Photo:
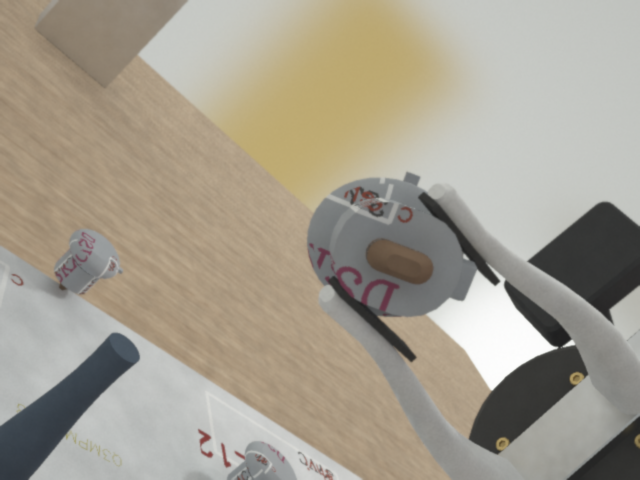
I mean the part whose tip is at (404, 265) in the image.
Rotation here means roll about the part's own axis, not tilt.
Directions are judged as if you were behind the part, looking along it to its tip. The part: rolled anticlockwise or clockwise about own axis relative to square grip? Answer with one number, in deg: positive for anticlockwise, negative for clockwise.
-26
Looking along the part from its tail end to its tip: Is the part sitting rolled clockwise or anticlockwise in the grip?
clockwise
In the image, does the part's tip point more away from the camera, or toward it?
toward
